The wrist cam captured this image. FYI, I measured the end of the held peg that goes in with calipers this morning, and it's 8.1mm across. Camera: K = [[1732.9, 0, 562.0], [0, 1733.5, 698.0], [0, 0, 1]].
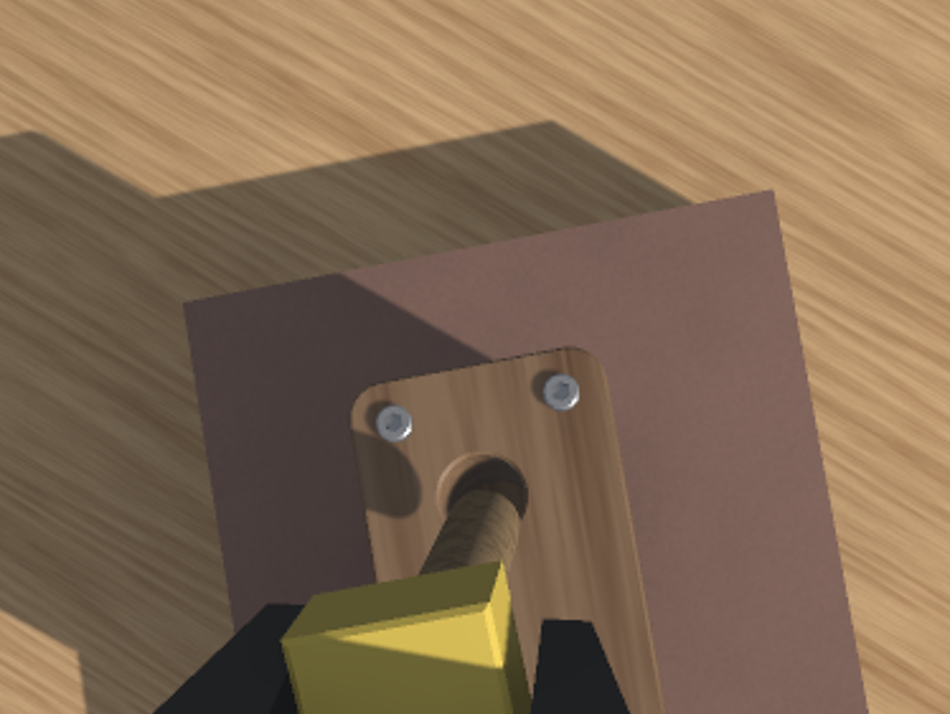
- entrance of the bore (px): [481, 496]
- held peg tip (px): [483, 525]
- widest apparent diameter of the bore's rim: 86 px
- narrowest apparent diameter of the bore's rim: 84 px
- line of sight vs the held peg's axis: 12 degrees
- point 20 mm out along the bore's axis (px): [459, 464]
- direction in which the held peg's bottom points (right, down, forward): [0.03, -0.29, 0.96]

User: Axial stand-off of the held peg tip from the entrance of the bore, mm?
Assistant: Hard to tell when looking along the axis: about 6 to 27 mm. A side view would help.
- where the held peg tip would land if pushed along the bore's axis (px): [493, 537]
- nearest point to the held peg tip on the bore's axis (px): [472, 482]
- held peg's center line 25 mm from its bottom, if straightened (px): [453, 486]

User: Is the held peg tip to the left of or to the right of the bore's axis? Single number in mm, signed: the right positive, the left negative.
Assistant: 1.3

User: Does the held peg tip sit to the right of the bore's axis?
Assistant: yes

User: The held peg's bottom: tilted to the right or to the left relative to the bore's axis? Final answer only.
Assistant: left

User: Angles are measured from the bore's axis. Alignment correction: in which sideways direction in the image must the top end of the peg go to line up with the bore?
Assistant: Left

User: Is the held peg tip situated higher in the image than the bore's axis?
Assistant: no

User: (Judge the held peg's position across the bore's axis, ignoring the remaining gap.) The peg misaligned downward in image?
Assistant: Yes

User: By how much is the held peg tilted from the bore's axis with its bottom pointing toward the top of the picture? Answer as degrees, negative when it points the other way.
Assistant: 20
